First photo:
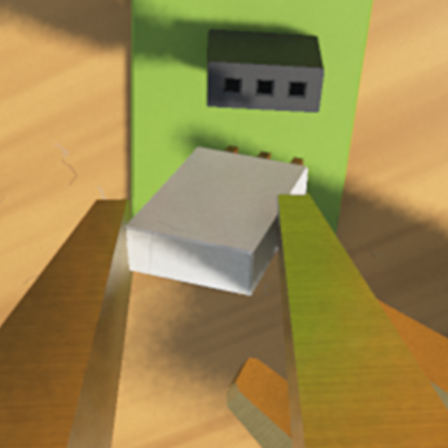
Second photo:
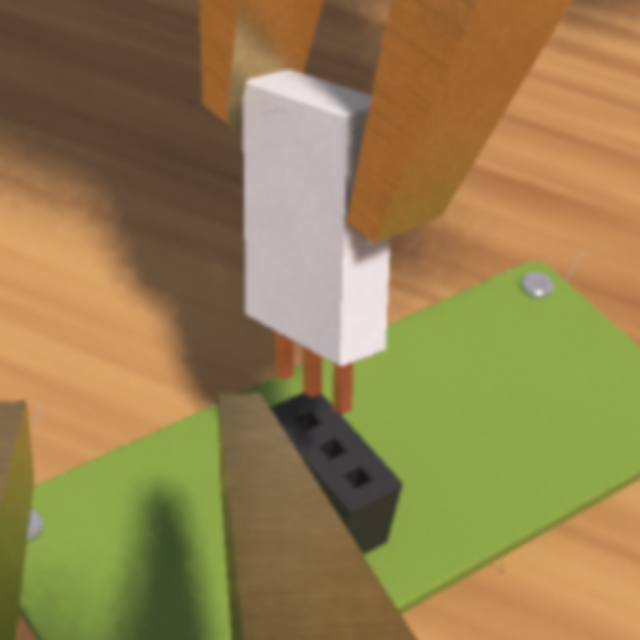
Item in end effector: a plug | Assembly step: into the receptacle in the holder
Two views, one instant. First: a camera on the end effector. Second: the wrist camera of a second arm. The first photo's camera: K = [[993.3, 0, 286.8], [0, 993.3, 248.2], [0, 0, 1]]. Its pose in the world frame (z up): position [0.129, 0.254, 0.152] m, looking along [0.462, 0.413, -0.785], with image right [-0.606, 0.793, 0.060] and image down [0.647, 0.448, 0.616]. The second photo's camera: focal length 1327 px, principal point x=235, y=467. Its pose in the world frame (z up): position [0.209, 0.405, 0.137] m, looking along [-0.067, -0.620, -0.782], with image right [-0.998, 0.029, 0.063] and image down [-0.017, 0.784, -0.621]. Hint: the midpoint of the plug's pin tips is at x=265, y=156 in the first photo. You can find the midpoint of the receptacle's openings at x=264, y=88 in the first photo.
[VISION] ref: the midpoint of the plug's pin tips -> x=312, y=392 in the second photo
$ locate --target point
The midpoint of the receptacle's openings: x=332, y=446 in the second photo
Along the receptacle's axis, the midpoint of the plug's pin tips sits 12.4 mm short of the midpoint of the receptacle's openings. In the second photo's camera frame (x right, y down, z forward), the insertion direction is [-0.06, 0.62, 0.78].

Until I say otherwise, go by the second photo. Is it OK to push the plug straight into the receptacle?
No. Tilt the plug's tail end 7.8° right and 19.7° closer to the camera, pivoting on its tip. Roll it 2.2° clockwise, as seen from its tail end. Shift the plug 3.4 mm right and 3.2 mm farther from the camera. Then slide it straight in.
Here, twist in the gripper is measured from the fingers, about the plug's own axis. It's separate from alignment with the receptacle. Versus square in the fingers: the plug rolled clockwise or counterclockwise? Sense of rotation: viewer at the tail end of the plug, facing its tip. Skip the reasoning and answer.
Clockwise
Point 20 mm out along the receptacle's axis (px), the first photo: x=270, y=157
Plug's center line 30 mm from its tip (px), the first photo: x=197, y=248
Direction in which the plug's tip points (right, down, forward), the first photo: [0.26, -0.46, 0.85]
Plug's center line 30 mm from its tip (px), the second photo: x=316, y=125
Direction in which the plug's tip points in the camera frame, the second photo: [0.02, 0.86, 0.51]
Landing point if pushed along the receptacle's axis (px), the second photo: x=301, y=462
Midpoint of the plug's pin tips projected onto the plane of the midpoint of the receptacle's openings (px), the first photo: x=262, y=113
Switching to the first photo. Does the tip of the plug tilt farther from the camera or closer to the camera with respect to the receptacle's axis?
Farther
